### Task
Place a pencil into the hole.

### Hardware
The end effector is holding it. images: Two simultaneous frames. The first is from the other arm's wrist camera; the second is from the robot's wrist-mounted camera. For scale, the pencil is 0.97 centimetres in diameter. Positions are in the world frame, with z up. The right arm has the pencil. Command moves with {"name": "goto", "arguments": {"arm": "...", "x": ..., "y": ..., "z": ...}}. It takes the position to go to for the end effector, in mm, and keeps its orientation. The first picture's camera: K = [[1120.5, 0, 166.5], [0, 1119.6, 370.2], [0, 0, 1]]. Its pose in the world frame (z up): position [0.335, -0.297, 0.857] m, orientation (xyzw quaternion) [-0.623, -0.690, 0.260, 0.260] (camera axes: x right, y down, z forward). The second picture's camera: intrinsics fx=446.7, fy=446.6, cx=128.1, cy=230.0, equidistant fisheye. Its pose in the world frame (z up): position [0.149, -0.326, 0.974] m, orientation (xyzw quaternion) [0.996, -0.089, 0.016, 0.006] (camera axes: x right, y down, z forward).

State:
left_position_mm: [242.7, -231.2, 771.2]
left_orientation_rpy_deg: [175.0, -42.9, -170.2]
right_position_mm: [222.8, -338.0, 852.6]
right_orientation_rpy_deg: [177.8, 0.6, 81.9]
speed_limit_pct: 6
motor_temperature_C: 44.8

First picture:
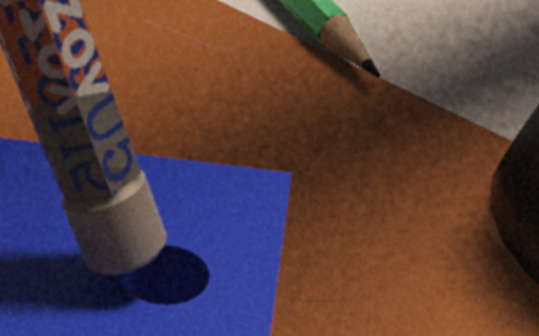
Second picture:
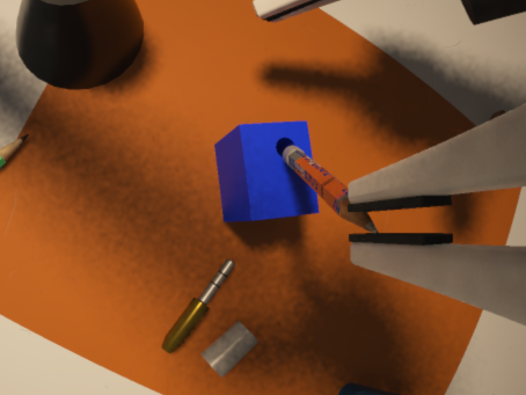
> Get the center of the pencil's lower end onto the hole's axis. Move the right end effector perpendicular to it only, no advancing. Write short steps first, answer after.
Now at [222.8, -338.0, 852.6]
Move by [-1.0, 4.2, 0.0]
x: 222.8 - 1.0 = 221.8
y: -338.0 + 4.2 = -333.8
z: 852.6 + 0.0 = 852.6
Final answer: {"name": "goto", "arguments": {"arm": "right", "x": 221.8, "y": -333.8, "z": 852.6}}

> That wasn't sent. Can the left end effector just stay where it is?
{"name": "goto", "arguments": {"arm": "left", "x": 242.7, "y": -231.2, "z": 771.2}}
